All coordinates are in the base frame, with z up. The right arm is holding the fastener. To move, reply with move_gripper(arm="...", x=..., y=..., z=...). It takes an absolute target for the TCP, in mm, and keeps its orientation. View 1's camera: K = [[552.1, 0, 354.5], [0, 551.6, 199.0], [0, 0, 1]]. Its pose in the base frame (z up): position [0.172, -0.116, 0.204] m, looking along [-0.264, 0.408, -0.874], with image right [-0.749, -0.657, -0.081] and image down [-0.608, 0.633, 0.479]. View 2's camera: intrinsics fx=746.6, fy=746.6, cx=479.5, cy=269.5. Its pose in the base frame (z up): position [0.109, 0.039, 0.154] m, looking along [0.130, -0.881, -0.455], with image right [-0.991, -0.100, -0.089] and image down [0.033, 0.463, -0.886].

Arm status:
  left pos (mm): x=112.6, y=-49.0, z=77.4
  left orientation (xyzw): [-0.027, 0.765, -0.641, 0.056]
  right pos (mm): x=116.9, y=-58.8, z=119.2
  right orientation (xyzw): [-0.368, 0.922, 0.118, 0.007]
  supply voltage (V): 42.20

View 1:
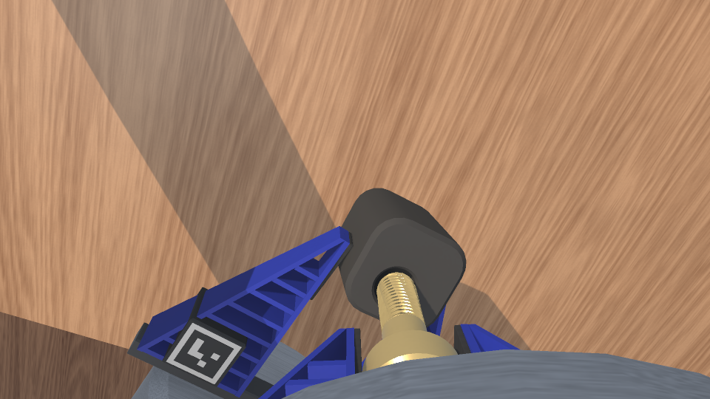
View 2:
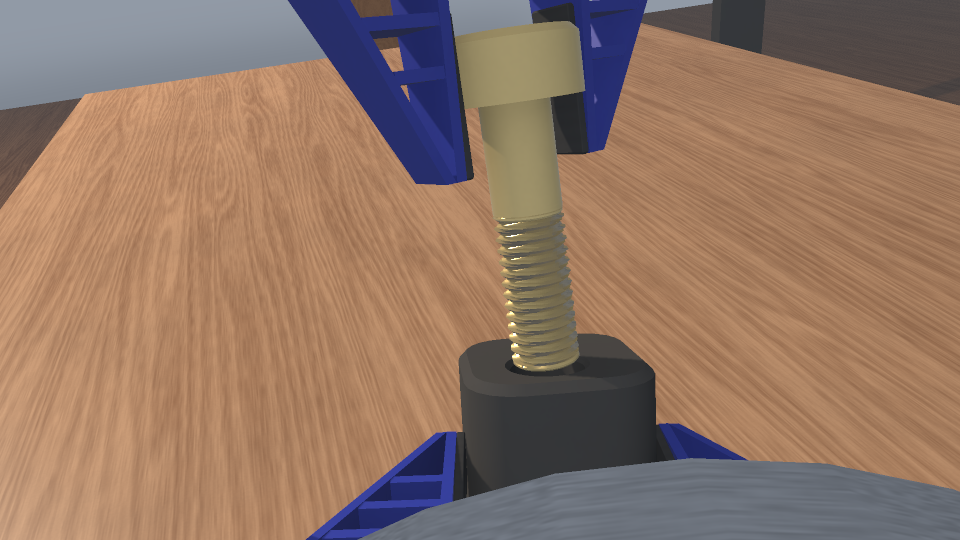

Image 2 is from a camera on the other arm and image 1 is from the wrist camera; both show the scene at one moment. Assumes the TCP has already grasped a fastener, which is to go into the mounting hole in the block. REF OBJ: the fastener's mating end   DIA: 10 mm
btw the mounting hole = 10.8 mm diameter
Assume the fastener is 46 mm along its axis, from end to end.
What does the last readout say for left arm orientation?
[-0.027, 0.765, -0.641, 0.056]
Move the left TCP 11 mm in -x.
move_gripper(arm="left", x=101.6, y=-49.0, z=77.4)
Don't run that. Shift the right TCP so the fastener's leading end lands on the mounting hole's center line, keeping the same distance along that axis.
move_gripper(arm="right", x=116.8, y=-58.7, z=119.2)
